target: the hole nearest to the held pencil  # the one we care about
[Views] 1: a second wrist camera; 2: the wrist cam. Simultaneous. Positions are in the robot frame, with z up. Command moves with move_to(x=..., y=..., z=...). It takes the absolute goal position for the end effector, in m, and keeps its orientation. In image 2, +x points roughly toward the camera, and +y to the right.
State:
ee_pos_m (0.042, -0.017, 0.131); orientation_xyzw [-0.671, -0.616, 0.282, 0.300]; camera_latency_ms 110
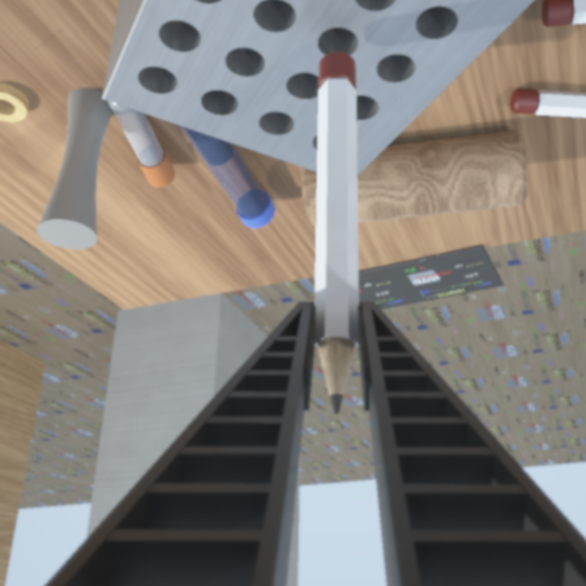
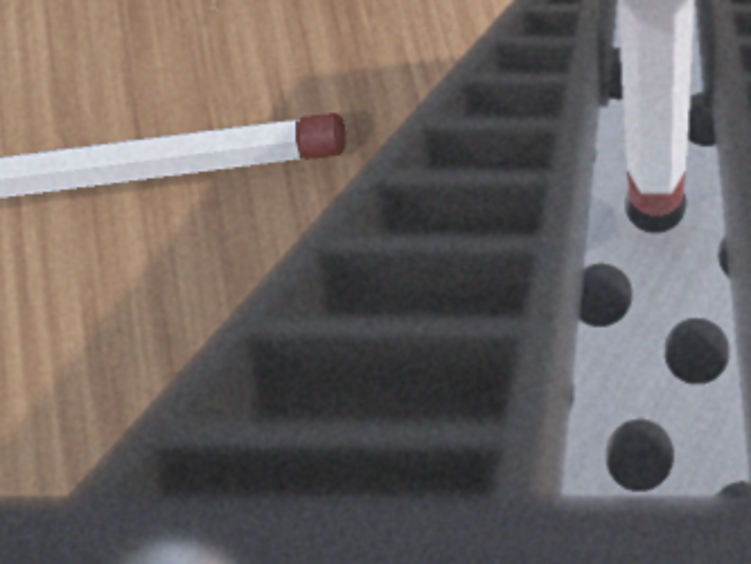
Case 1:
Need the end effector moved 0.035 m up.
move_to(x=0.042, y=-0.017, z=0.166)

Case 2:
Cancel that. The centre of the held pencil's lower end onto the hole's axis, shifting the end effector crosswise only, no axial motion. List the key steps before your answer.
Now at (0.042, -0.017, 0.131)
Move by (-0.001, 0.000, 0.000)
x: 0.042 - 0.001 = 0.041
y: -0.017 + 0.000 = -0.017
z: 0.131 + 0.000 = 0.131
So: move_to(x=0.041, y=-0.017, z=0.131)
